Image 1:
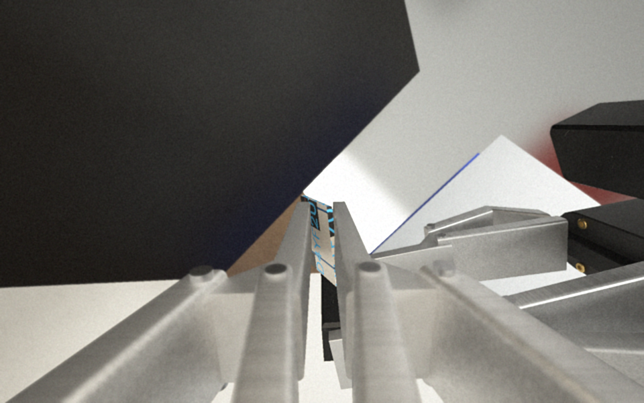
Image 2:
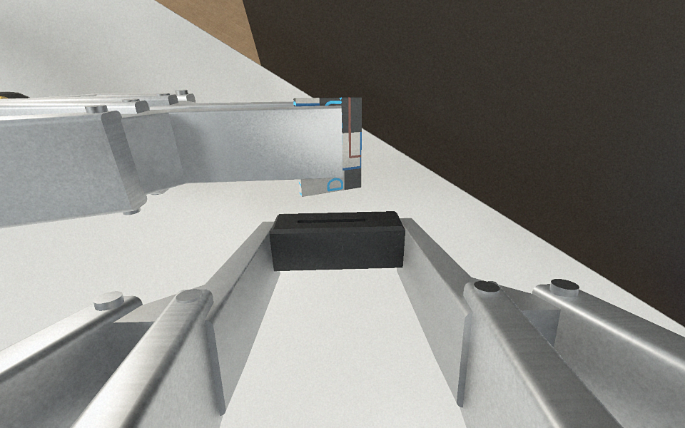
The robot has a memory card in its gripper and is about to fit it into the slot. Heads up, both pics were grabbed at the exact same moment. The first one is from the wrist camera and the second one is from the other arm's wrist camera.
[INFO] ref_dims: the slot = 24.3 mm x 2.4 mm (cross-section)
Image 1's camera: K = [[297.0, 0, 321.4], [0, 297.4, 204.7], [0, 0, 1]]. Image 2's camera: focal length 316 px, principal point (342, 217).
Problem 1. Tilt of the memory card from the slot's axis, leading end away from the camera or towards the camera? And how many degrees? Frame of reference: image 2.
Towards, 3 degrees
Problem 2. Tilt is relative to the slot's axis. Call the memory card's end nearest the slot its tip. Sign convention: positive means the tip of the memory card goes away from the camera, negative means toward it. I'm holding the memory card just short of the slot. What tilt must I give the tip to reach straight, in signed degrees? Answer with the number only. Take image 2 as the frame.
3
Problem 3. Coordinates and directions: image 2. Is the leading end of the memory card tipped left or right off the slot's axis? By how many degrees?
0 degrees
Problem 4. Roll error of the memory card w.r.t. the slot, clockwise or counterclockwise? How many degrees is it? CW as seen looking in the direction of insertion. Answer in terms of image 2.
Counterclockwise, 27 degrees
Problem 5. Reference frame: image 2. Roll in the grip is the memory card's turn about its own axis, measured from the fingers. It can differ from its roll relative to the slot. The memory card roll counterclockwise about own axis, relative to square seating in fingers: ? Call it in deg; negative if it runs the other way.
27
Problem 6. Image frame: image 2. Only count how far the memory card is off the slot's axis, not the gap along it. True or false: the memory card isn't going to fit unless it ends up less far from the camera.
True
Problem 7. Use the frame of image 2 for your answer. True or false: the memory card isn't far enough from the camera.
False
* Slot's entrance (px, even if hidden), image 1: (341, 291)
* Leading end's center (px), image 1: (324, 273)
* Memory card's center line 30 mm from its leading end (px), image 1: (315, 205)
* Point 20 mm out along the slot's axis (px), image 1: (339, 247)
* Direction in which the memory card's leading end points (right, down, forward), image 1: [0.12, 0.95, 0.28]
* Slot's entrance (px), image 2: (331, 220)
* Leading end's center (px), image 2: (331, 191)
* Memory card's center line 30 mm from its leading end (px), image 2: (329, 104)
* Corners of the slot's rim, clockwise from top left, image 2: (297, 220), (365, 218), (366, 221), (297, 223)
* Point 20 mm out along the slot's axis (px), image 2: (329, 165)
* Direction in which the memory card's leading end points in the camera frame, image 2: [0.01, 0.94, 0.35]
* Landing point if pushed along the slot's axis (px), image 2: (332, 213)
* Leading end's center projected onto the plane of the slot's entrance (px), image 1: (325, 291)
